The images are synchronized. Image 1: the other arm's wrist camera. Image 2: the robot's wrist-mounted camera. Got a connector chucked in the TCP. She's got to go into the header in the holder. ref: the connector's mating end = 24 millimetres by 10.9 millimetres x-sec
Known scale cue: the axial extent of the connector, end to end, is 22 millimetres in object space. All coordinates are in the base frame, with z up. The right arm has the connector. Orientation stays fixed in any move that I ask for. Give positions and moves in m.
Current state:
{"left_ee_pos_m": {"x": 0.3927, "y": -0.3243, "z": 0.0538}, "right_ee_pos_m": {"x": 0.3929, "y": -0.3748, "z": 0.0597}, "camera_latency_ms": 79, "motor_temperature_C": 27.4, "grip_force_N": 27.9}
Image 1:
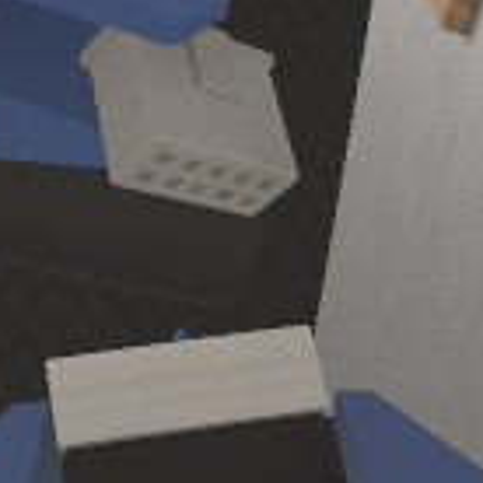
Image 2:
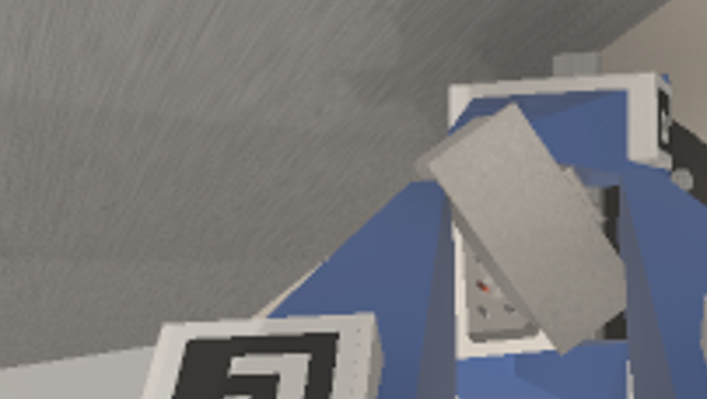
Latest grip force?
27.9 N
